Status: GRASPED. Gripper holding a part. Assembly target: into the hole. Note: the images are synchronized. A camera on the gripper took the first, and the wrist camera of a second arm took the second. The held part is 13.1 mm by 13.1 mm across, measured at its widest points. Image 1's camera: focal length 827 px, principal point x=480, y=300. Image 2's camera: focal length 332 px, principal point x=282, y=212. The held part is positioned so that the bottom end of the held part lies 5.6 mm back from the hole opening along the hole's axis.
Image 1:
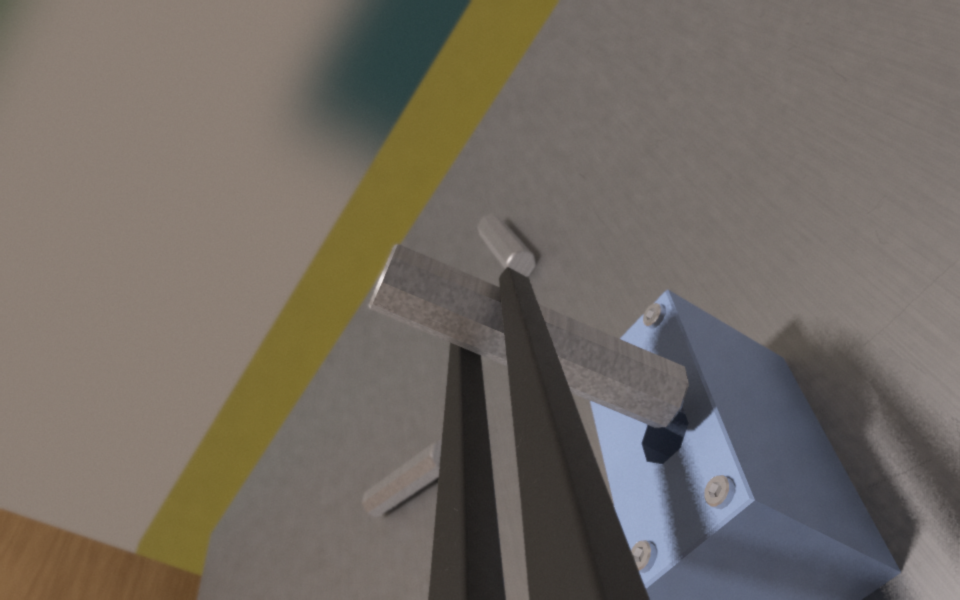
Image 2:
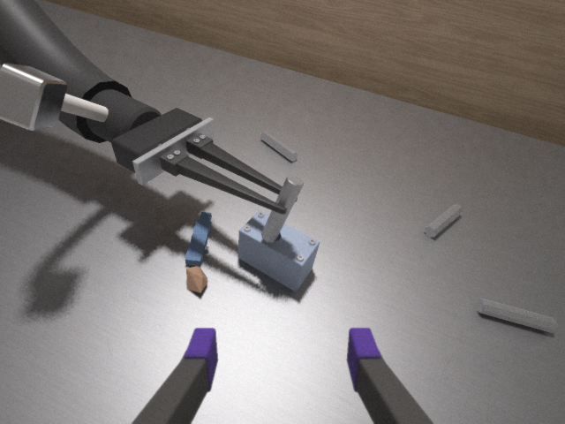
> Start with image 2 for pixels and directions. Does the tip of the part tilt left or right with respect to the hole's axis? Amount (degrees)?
Left, 13.6°
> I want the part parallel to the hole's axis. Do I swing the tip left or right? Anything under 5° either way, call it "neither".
Right
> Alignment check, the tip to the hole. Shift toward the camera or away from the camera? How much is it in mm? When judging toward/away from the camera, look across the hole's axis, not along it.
Away, 7.5 mm
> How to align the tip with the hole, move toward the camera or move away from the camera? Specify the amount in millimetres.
Away, 7.5 mm
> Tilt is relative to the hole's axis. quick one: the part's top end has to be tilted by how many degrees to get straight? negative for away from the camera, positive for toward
+5.3°
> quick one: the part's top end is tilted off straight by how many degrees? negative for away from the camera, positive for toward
-5.3°
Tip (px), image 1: x=672, y=398
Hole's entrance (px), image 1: x=664, y=433
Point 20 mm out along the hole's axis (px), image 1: x=591, y=396
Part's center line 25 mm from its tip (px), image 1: x=563, y=352
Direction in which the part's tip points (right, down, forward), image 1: [0.91, 0.39, 0.12]
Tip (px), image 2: x=268, y=237
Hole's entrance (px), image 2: x=273, y=235
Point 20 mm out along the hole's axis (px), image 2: x=275, y=220
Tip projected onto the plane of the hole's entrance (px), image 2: x=268, y=241
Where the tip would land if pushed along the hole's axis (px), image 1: x=692, y=408
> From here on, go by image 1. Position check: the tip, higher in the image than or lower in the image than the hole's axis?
Higher
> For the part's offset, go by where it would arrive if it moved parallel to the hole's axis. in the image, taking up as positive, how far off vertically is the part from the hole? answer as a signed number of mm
+7.3 mm
